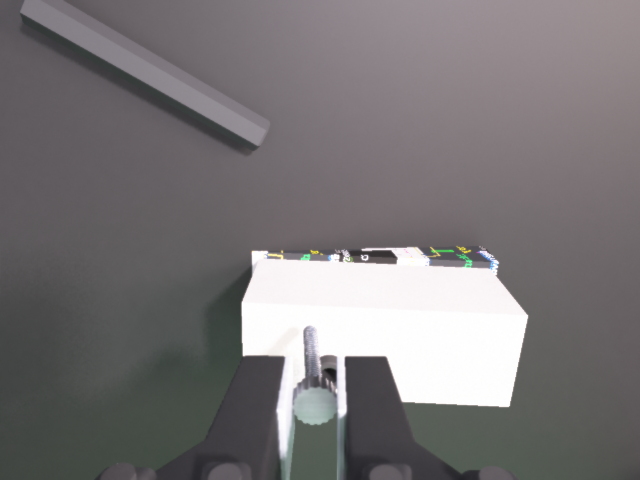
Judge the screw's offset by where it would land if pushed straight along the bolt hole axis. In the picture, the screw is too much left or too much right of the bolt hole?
Too much left

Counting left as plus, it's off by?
6.0 mm

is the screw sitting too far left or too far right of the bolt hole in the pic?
too far left

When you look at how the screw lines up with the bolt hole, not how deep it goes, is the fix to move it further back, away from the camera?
Yes

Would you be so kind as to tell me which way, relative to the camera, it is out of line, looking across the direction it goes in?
Toward the camera

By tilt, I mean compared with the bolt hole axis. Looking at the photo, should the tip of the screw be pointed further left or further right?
It should be pointed further right.
